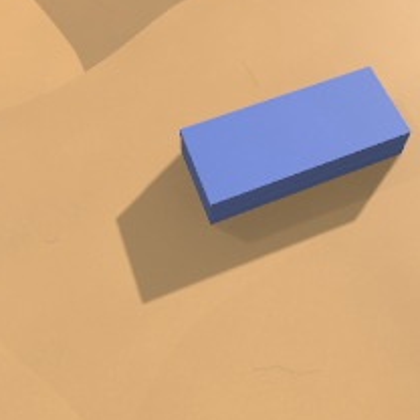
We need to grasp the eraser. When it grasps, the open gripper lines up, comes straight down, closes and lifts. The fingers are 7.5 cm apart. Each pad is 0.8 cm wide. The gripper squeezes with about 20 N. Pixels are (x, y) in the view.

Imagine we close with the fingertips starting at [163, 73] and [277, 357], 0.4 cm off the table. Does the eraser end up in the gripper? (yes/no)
yes
